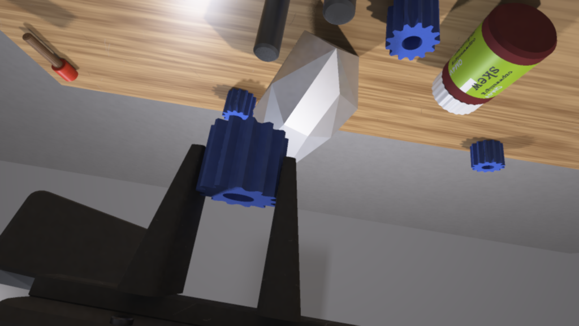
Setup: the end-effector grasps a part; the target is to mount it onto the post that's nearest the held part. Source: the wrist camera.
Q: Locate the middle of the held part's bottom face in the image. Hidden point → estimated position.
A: [250, 134]
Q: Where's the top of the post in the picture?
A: [265, 54]
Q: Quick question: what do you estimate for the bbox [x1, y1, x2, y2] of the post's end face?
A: [255, 46, 276, 61]
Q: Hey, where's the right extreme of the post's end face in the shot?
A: [276, 57]
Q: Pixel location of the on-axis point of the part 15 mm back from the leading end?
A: [242, 175]
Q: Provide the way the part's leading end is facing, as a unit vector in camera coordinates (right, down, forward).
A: [0.12, -0.93, 0.35]
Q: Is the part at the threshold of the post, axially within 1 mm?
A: No
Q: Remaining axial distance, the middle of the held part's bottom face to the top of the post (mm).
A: 33 mm
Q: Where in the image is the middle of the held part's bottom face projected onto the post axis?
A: [248, 131]
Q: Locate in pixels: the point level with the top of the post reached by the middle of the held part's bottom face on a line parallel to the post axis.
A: [266, 59]
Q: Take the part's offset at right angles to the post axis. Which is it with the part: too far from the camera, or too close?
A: Too far from the camera, 2 mm.
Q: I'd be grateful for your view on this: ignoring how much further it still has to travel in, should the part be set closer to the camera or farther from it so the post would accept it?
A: closer
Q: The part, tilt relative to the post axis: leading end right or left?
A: Left
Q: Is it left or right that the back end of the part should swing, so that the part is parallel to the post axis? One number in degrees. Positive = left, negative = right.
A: 2
